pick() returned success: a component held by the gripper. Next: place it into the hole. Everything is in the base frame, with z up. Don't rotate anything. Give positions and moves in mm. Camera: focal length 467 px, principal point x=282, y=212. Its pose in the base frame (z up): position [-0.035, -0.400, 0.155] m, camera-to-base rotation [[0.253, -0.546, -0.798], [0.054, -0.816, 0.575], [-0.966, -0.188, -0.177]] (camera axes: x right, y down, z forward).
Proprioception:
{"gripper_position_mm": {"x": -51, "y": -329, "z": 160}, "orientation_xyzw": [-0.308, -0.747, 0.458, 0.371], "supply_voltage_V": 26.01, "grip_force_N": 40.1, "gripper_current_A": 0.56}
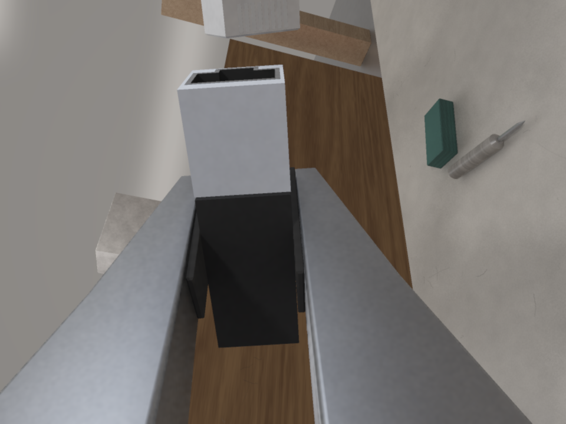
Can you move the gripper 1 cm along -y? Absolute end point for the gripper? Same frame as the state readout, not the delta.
{"x": -51, "y": -339, "z": 160}
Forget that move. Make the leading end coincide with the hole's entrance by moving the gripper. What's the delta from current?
{"x": -6, "y": -3, "z": 1}
